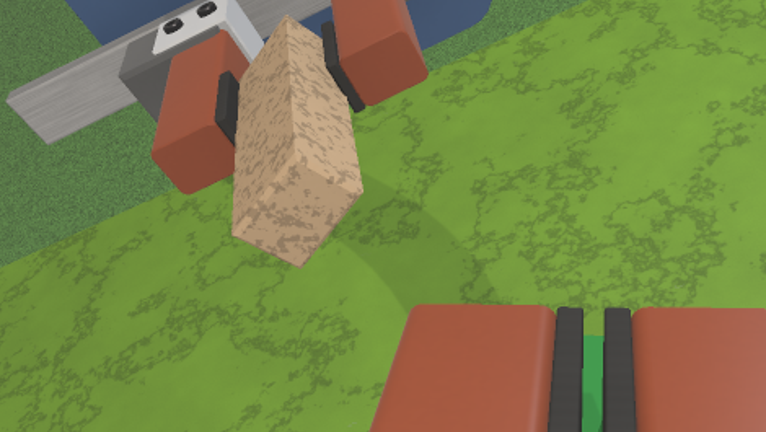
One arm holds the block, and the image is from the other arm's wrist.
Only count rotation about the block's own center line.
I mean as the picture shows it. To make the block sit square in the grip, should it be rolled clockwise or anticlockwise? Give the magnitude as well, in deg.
clockwise, 25.5 deg

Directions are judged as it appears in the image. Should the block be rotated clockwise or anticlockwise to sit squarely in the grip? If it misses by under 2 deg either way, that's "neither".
clockwise

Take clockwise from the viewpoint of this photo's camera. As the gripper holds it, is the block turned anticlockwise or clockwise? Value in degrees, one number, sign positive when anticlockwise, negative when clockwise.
+25.5

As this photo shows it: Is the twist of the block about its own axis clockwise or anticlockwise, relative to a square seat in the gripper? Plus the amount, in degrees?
anticlockwise, 25.5 deg
